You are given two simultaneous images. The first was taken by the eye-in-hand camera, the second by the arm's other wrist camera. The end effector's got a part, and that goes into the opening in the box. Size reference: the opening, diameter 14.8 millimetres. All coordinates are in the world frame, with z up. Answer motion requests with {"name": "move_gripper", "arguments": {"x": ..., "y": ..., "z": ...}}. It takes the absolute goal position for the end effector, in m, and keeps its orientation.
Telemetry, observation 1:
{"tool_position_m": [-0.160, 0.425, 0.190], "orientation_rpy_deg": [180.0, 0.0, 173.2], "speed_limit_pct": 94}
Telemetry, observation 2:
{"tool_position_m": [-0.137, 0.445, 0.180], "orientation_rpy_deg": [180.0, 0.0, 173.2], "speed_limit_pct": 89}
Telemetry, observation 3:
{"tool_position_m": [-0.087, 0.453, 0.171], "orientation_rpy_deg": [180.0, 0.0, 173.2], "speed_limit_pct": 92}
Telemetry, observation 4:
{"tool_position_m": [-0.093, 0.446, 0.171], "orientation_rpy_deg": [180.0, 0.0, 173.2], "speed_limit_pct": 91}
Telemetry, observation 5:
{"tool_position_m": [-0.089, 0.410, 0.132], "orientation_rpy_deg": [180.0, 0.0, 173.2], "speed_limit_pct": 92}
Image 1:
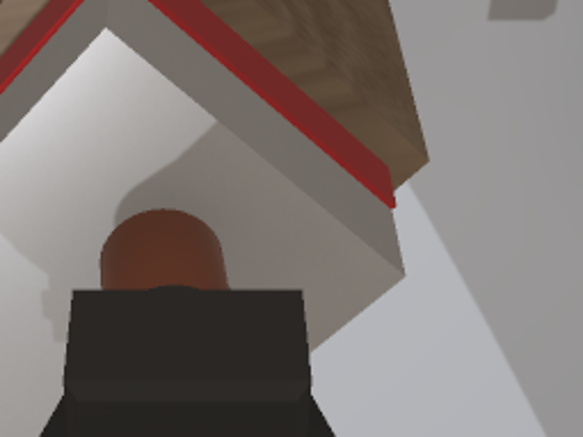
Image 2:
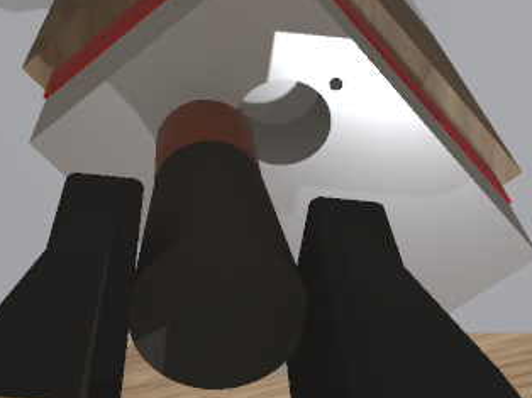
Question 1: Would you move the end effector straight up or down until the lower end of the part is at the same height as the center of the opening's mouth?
{"name": "move_gripper", "arguments": {"x": -0.089, "y": 0.410, "z": 0.128}}
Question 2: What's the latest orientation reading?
[180.0, 0.0, 173.2]
